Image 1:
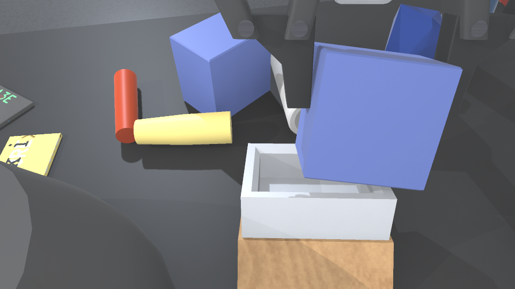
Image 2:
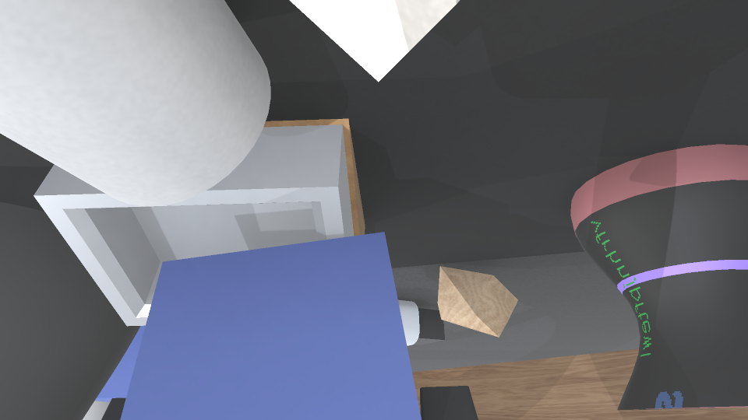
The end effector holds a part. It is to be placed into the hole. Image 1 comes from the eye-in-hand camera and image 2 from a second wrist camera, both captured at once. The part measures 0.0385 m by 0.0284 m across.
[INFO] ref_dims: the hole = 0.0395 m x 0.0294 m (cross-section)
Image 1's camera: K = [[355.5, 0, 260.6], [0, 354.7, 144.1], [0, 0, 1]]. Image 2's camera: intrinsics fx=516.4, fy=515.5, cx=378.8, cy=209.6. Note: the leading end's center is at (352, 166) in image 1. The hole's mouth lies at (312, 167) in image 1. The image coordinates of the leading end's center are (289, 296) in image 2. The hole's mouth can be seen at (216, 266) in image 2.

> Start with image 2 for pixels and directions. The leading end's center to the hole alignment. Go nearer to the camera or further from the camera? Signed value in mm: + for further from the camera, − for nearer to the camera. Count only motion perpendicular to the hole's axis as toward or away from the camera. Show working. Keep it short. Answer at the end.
Image 2: leading end at (289, 296), hole at (216, 266)
Image 1: leading end at (352, 166), hole at (312, 167)
Let g be the gap along the axis, d the offset away from image 2's camera, and s the offset to the right in image 2
s ≈ 14.5 mm
In image 2 it looks 2.7 mm out along the axis: 0.81 g + 0.59 d - 0.05 s = 2.7
In image 1 it looks 1.5 mm out along the axis: 0.87 g - 0.48 d - 0.09 s = 1.5
Solving: g = 3.7 mm, d = 0.8 mm
So: -0.8

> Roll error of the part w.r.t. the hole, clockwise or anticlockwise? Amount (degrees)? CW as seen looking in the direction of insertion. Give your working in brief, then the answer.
Across its leading end, its midline runs from (191, 310) to (385, 283)
Matched to the hole, that would run from (190, 308) to (385, 285)
So it's rolled about 2° anticlockwise
So: anticlockwise, 2 degrees

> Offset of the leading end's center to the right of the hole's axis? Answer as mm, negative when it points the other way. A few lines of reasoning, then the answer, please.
Leading end at (289, 296), hole at (216, 266)
Gap along the axis ≈ 3.6 mm
Pushed straight in, it lands at (291, 281)
Its miss has a component of 76.4 px to the right
Scale that way ≈ 5.28 px/mm
Offset = 76.4 / 5.28 = 14.5 mm
So: 14.5

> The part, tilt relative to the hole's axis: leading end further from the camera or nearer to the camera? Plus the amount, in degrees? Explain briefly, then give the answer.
Leading end at (289, 296)
20 mm back along its center line: (288, 391)
If it were straight, that would be at (275, 397)
The difference has a component of 6.8 px nearer to the camera
At about 2.75 px/mm, that's 6.8 / 2.75 = 2.5 mm
Its tail end leans asin(2.5 / 20) = 7° that way, so its leading end points further from the camera
So: further, 7 degrees

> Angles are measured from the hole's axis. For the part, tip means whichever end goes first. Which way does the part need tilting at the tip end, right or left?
Right

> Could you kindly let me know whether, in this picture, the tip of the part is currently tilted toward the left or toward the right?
The tip is tilted toward the left.
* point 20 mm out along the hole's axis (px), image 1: (315, 117)
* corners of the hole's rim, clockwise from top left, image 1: (260, 148), (357, 150), (376, 190), (257, 188)
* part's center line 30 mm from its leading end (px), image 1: (372, 82)
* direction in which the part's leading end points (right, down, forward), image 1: [-0.12, 0.93, 0.35]
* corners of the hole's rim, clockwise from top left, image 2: (79, 216), (310, 210), (328, 307), (141, 312)
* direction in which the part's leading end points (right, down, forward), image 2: [-0.12, -0.64, 0.76]
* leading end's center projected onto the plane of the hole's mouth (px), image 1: (351, 175)

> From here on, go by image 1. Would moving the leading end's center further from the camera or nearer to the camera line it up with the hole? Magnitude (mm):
further, 2.6 mm

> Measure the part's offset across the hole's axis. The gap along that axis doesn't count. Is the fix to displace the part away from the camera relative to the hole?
Yes
